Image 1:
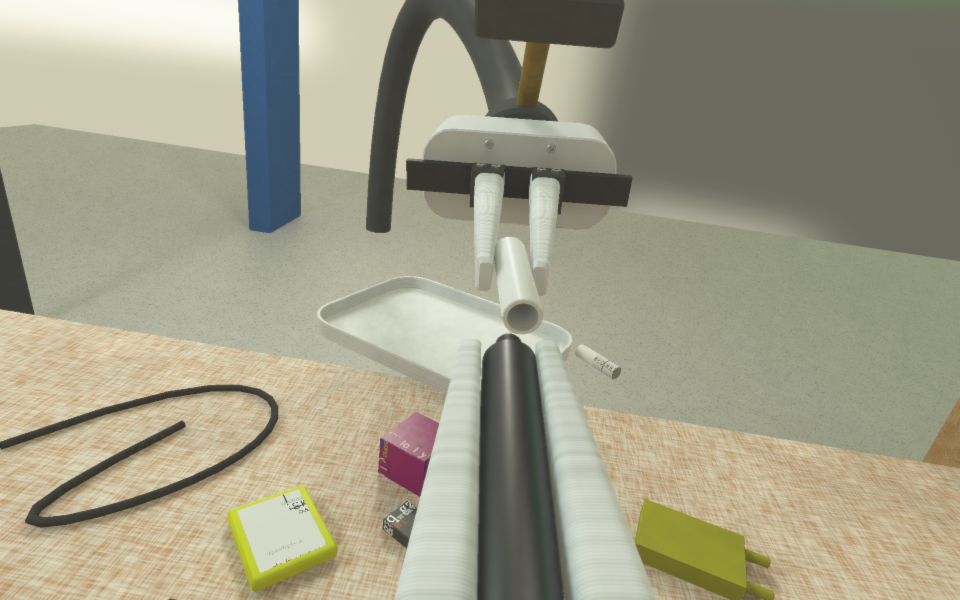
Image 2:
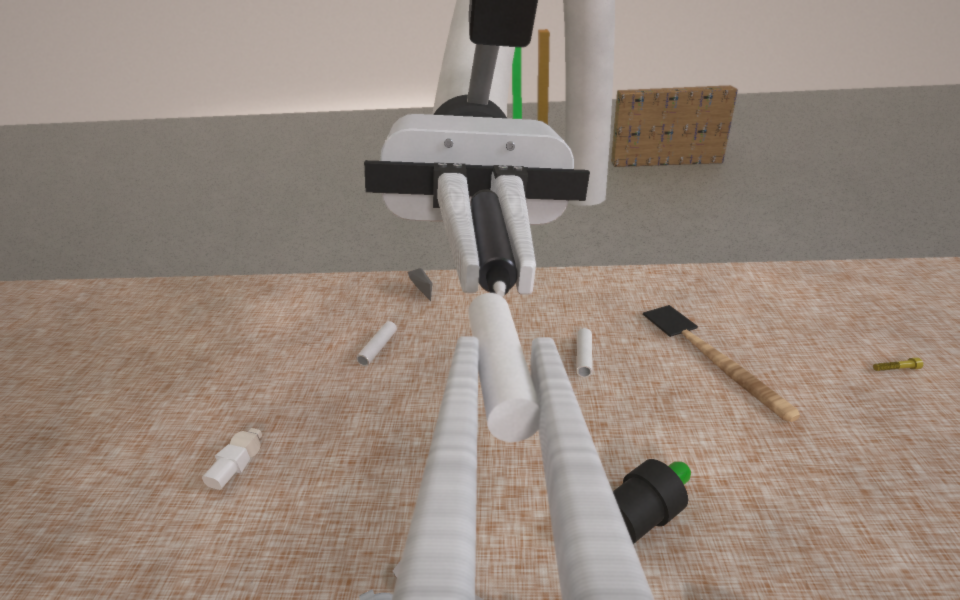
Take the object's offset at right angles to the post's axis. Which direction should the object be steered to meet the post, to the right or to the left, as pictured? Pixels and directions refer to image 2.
It should be steered to the right.
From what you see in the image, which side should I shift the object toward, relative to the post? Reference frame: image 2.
The right
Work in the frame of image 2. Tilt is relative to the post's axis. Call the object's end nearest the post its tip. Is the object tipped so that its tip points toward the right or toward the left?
Its tip points toward the left.
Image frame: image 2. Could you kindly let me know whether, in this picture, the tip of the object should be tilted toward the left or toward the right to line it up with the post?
The tip should be tilted toward the right.
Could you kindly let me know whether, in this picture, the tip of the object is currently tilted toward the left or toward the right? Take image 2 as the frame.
The tip is tilted toward the left.
